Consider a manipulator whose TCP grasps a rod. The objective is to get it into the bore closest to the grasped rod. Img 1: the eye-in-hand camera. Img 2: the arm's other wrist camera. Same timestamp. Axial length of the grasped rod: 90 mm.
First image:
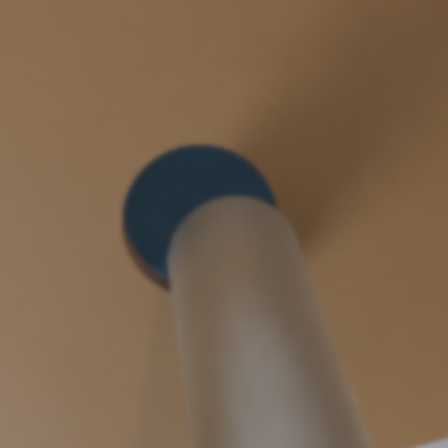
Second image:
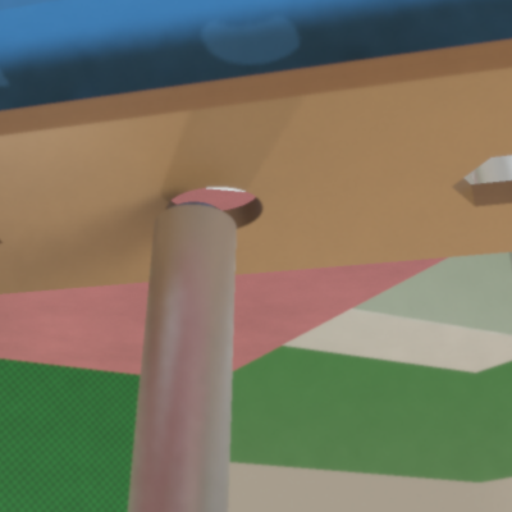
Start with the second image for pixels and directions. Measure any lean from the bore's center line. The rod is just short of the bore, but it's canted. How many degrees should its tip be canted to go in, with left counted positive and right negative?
+4°
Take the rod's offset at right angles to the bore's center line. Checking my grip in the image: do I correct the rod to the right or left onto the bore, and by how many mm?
Right, 3.0 mm
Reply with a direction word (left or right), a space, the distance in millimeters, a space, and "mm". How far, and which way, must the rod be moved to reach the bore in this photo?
right 3.0 mm
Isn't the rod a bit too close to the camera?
Yes
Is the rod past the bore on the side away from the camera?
No
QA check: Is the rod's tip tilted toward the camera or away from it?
The tip is tilted 7° away from the camera.
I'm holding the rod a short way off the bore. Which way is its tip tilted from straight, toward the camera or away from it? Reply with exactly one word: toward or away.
away
